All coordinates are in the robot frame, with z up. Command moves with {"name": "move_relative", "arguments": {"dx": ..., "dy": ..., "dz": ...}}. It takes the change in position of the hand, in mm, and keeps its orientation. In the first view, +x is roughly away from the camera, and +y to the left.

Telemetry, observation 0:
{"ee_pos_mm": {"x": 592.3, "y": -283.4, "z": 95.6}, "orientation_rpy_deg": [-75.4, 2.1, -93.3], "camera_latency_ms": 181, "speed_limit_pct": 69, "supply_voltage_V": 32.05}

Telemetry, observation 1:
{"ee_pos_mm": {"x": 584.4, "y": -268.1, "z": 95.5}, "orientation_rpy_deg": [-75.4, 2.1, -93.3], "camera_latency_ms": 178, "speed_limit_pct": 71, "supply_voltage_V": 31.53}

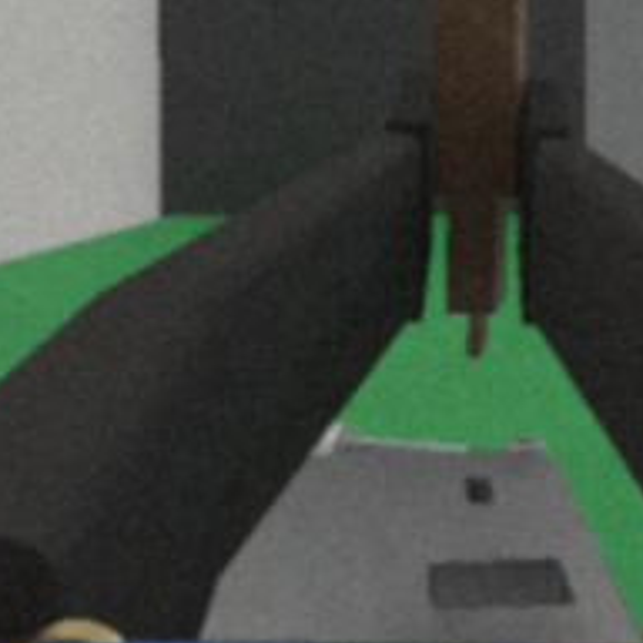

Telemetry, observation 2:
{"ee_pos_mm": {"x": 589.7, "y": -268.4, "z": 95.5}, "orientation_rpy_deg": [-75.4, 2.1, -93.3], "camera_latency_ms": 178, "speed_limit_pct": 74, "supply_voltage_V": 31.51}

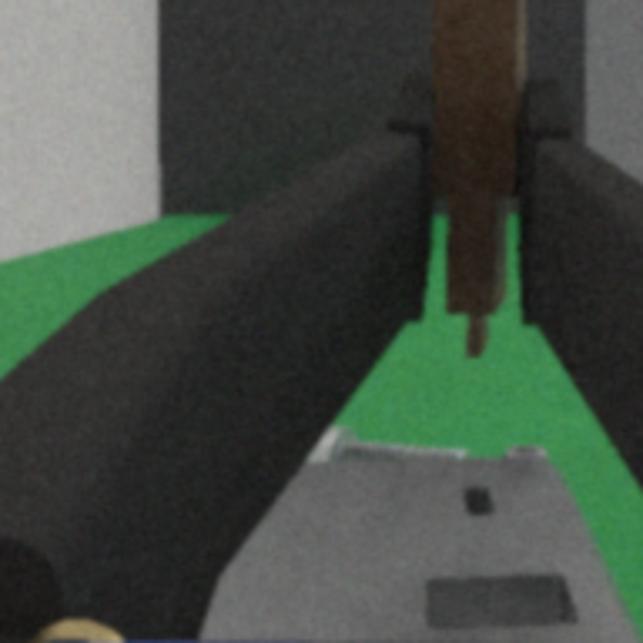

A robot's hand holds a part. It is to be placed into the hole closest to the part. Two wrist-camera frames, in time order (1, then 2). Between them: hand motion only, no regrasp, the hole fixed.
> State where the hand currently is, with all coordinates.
{"x": 589.7, "y": -268.4, "z": 95.5}
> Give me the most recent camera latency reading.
178 ms
